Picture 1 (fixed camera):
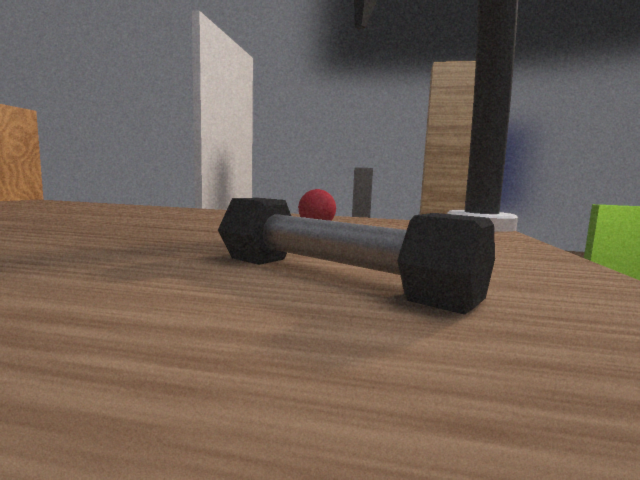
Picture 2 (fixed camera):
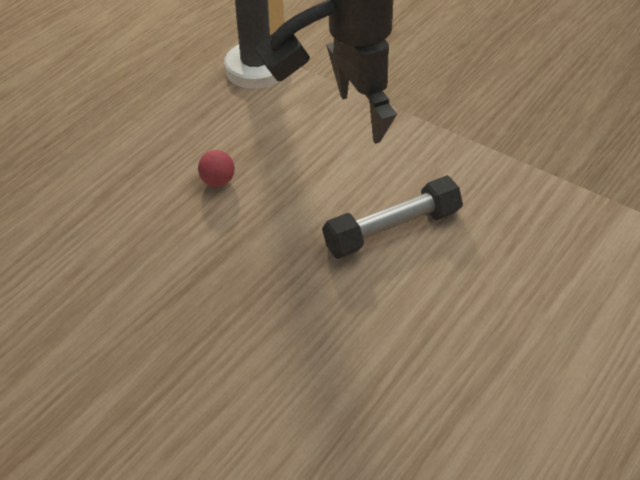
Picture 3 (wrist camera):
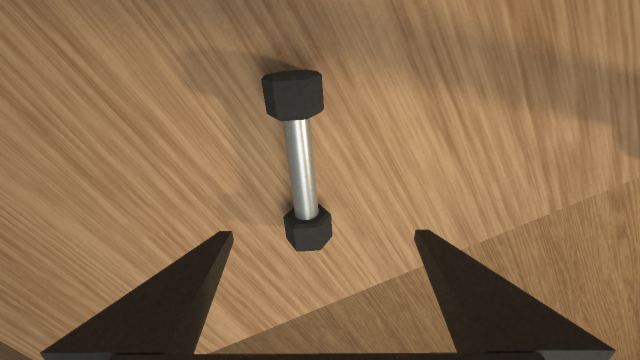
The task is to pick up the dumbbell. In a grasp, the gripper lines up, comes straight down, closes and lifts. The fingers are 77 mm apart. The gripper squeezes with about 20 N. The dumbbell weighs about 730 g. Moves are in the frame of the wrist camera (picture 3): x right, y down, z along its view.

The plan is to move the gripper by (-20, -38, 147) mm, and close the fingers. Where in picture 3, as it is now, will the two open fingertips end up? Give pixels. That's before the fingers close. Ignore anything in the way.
(259, 164) and (341, 164)

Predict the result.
It's held firmly, and lifts cleanly.
